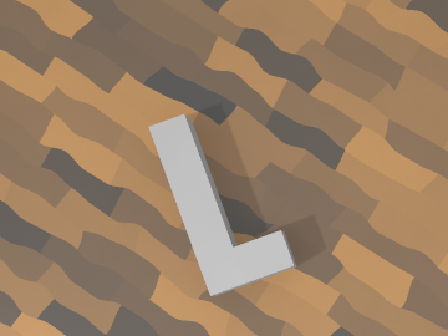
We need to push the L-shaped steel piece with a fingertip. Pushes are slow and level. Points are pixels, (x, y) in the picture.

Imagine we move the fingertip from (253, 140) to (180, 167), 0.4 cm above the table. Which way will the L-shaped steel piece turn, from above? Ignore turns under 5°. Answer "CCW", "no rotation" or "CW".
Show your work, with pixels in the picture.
In the picture, it goes mostly left.
The center of mass is at (215, 218).
The push's line passes above the center of mass.
Pushing left, above the center of mass, turns it counterclockwise.
Answer: CCW
